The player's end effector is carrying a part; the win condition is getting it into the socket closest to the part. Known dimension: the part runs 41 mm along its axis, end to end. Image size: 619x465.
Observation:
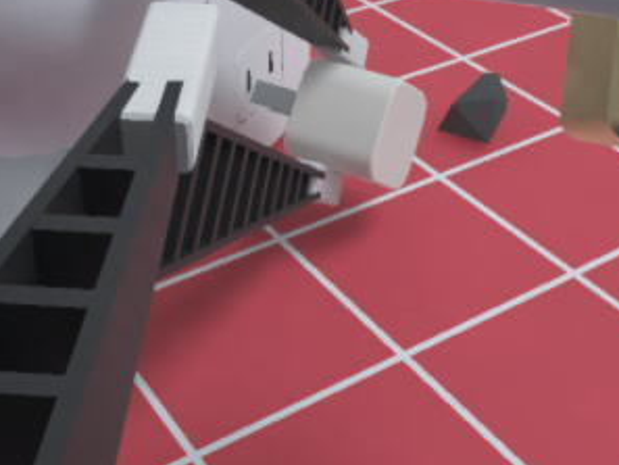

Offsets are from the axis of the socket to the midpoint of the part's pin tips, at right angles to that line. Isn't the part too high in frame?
No
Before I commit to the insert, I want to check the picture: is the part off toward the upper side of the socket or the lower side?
It's off toward the lower side in the picture.
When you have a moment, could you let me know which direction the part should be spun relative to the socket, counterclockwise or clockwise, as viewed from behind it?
Counterclockwise
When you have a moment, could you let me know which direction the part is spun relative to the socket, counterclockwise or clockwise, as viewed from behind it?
Clockwise
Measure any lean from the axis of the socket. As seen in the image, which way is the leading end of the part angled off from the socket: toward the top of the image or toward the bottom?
top
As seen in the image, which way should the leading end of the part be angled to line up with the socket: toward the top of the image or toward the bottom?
bottom
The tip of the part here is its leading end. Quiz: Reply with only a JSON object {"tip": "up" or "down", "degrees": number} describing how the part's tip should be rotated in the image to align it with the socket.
{"tip": "down", "degrees": 3}
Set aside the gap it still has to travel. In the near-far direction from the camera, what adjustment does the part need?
Move it farther from the camera.
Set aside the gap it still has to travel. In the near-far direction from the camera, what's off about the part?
It's too near the camera.
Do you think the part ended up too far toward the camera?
Yes
